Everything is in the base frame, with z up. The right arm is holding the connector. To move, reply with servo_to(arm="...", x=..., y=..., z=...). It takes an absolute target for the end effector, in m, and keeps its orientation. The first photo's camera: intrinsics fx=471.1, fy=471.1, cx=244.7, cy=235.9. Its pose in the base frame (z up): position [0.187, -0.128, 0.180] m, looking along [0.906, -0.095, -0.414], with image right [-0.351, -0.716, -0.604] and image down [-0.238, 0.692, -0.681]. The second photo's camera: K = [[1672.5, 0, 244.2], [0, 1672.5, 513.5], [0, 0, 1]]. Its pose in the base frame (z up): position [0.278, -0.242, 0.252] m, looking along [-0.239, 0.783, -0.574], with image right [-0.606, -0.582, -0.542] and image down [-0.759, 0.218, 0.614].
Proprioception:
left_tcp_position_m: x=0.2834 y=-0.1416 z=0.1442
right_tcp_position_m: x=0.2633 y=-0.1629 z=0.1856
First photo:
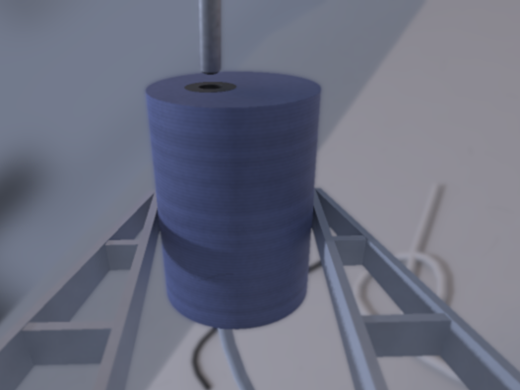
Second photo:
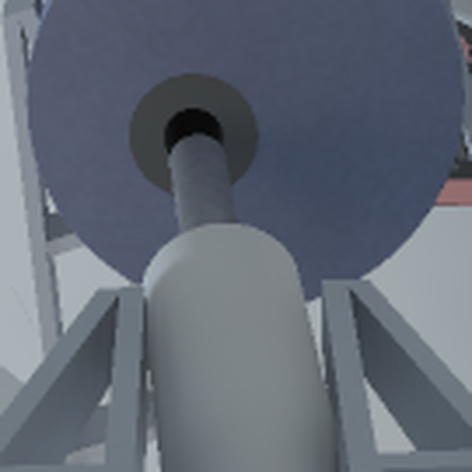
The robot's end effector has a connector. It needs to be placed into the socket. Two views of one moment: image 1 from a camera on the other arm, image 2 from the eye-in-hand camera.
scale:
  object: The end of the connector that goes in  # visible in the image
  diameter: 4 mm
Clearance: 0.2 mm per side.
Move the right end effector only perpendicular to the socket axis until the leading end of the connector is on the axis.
servo_to(arm="right", x=0.2638, y=-0.1631, z=0.1856)
